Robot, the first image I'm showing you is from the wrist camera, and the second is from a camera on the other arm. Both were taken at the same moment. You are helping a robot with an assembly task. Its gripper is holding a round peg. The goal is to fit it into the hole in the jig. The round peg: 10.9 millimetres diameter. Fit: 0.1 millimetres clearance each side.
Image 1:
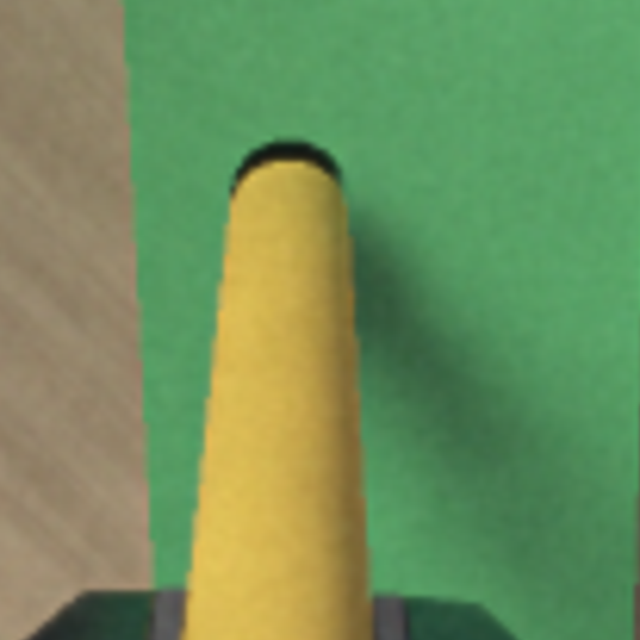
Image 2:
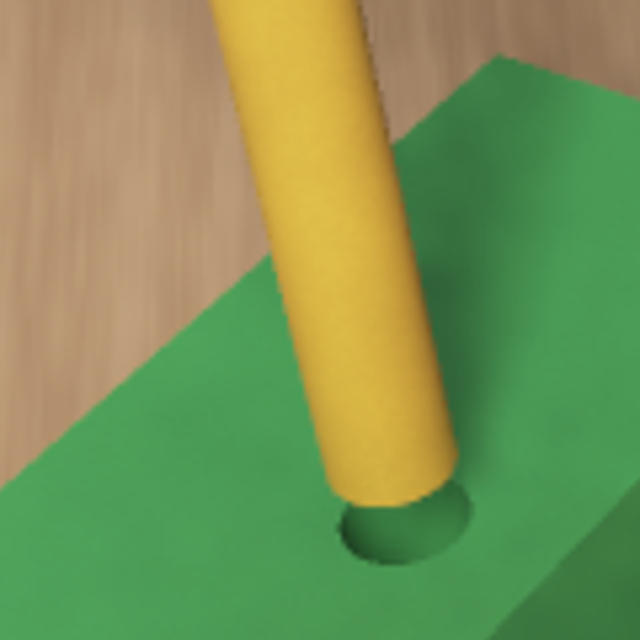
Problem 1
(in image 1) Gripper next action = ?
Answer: It's lined up and straight, so guide it straight in.
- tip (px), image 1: [288, 217]
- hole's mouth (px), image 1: [289, 194]
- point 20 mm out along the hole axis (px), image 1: [287, 272]
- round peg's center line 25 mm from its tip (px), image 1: [286, 325]
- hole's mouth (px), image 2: [405, 518]
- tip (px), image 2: [392, 462]
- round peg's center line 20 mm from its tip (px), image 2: [349, 276]
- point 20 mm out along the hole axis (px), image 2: [364, 337]
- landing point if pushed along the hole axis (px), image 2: [405, 519]
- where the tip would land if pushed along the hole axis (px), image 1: [289, 193]
